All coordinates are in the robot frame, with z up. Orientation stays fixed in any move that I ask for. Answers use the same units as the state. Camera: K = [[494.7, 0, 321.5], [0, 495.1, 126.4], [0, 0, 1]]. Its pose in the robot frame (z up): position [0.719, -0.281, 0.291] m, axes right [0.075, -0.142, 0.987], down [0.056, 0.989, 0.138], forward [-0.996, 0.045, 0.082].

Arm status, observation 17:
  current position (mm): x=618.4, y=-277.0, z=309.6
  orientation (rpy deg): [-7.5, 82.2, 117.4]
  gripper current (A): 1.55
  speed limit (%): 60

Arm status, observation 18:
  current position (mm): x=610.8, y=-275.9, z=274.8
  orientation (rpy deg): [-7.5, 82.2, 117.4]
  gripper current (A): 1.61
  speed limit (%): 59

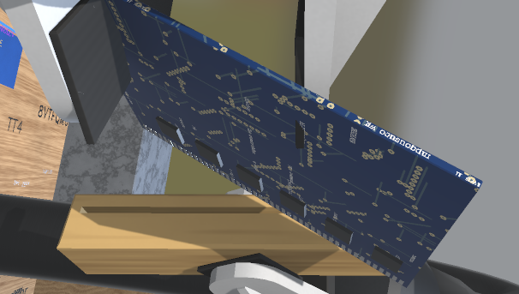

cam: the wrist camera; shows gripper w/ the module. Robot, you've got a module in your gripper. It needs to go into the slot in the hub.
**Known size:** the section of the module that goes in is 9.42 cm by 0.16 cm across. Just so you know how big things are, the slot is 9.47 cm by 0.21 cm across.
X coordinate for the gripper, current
610.8
